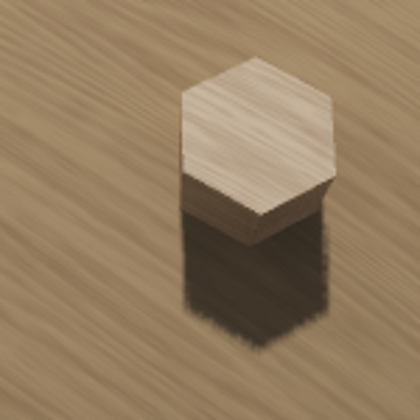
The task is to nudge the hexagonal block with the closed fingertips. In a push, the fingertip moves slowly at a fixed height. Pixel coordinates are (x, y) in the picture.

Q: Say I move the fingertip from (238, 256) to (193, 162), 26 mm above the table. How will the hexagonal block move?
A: It slides, and turns clockwise by about 30° (seen from above).
